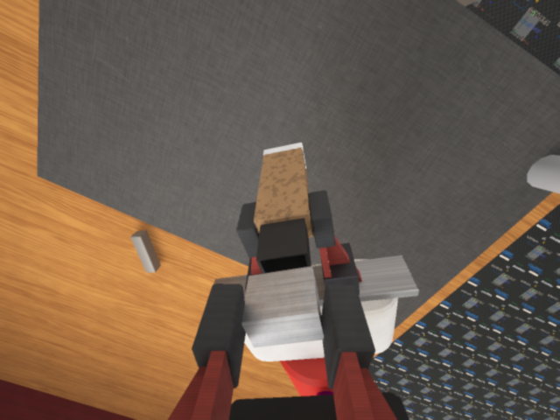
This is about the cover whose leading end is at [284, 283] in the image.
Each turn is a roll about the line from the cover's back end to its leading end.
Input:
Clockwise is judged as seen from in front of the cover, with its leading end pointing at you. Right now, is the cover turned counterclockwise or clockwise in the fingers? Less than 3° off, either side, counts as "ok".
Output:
clockwise

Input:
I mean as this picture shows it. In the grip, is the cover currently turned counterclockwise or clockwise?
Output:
counterclockwise

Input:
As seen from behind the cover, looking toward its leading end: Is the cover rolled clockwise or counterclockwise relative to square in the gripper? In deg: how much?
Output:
12.8° counterclockwise

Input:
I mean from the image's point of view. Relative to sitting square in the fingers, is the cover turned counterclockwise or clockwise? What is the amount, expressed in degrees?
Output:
12.8° counterclockwise
